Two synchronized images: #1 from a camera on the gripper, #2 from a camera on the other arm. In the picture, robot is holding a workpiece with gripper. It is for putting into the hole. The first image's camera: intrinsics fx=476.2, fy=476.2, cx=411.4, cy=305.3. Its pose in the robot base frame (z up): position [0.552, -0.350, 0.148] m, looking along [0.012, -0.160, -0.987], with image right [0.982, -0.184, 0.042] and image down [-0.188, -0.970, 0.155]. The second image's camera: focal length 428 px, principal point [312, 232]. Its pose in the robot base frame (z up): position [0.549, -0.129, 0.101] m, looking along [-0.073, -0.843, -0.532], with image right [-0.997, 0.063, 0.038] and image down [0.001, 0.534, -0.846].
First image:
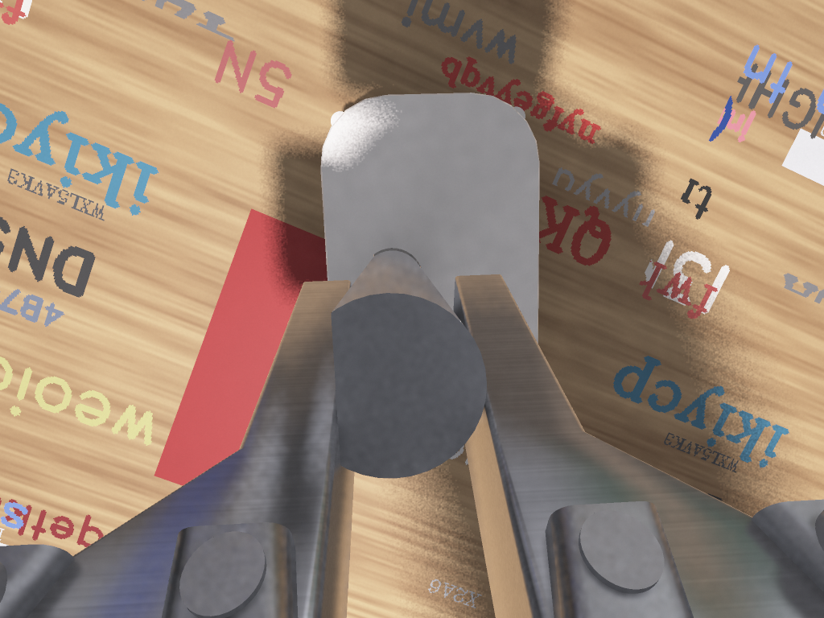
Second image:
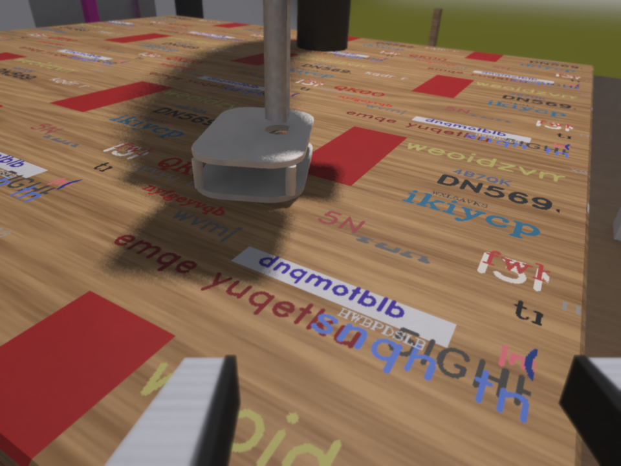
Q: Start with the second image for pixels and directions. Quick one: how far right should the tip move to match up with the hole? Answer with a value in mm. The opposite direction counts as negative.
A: -0.1
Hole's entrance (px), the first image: [392, 278]
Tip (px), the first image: [392, 281]
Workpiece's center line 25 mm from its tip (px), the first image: [392, 295]
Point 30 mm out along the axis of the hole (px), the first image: [392, 293]
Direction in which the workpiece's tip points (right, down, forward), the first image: [-0.04, -0.16, 0.99]
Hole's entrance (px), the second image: [279, 129]
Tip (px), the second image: [279, 117]
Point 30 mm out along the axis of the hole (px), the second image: [279, 73]
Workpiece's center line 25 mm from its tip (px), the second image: [279, 70]
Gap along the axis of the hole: 6.5 mm
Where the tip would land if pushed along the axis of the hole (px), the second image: [279, 129]
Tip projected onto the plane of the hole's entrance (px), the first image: [392, 279]
